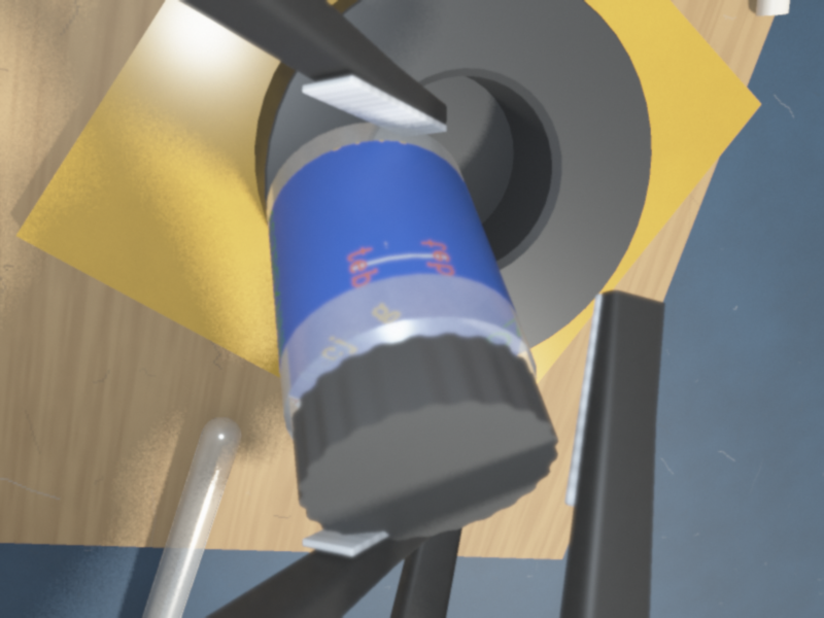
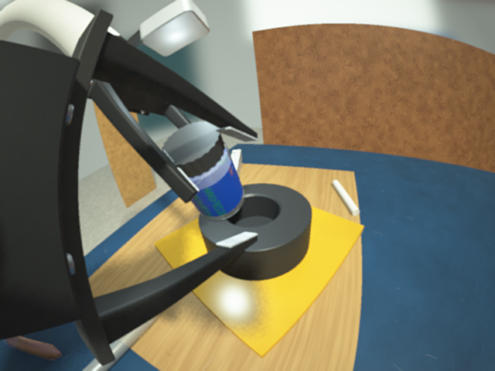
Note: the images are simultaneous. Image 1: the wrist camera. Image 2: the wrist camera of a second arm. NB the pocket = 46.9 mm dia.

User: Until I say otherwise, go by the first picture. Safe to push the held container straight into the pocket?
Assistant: No. Swing the held container's tail end 3° right and 25° up in the image, pivoting on its leading end. Move the held container 26 mm right. Then guide it straight in.
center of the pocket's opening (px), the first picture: (464, 181)
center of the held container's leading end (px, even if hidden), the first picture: (366, 202)
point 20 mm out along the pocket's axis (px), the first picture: (495, 200)
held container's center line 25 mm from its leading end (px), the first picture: (385, 285)
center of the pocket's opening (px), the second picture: (252, 208)
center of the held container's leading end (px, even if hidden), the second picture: (220, 199)
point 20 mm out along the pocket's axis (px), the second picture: (249, 187)
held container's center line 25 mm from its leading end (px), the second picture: (210, 181)
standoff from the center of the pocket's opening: 10 mm
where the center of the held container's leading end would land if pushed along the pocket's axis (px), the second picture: (222, 209)
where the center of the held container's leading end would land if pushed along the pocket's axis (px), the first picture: (356, 192)
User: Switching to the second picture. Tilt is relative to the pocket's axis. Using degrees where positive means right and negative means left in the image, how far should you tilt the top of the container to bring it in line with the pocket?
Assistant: 9°
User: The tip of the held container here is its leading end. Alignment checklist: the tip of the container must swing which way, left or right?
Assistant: left
